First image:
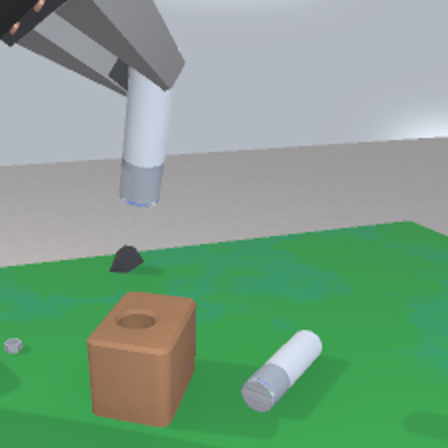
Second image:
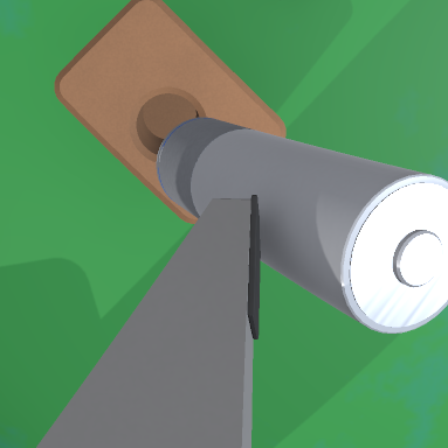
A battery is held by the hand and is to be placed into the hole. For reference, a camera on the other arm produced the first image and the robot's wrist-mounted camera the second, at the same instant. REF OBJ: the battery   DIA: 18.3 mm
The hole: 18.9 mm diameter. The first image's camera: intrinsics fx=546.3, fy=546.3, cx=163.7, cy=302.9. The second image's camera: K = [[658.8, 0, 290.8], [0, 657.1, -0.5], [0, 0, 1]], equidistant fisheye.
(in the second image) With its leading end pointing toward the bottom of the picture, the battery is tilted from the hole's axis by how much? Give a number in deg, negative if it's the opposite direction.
-1
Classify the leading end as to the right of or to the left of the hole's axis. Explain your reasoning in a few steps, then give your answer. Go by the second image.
Leading end at (201, 163), hole at (168, 126)
Gap along the axis ≈ 64.9 mm
Pushed straight in, it lands at (192, 127)
Its miss has a component of 23.8 px to the right
Scale that way ≈ 3.44 px/mm
Offset = 23.8 / 3.44 = 6.9 mm
So: right
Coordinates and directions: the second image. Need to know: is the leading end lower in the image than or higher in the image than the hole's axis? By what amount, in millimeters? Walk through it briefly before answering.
Leading end at (201, 163), hole at (168, 126)
Gap along the axis ≈ 64.9 mm
Pushed straight in, it lands at (192, 127)
Its miss has a component of 0.9 px toward the bottom of the picture
Scale that way ≈ 3.41 px/mm
Offset = 0.9 / 3.41 = 0.3 mm
So: lower, 0.3 mm
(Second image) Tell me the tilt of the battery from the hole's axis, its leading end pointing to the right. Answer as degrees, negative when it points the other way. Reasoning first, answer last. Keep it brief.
Leading end at (201, 163)
50 mm back along its center line: (340, 226)
If it were straight, that would be at (218, 231)
The difference has a component of 125.4 px to the right
At about 8.13 px/mm, that's 125.4 / 8.13 = 15.4 mm
Its tail end leans asin(15.4 / 50) = 18° that way, so its leading end points to the left
So: -18
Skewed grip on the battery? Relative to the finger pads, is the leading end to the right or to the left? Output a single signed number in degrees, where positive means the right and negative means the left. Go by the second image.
-28
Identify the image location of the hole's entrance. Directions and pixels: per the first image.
(137, 318)
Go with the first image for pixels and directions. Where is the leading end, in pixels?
(139, 197)
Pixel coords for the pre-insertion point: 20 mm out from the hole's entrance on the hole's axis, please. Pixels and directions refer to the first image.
(135, 283)
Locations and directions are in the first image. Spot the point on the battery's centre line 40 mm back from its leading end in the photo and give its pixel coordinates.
(148, 111)
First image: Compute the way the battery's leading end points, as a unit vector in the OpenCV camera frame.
[-0.13, 0.74, 0.66]
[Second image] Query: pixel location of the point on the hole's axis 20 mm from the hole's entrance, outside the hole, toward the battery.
(167, 134)
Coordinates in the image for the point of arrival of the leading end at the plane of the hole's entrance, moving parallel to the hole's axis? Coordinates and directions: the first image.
(142, 324)
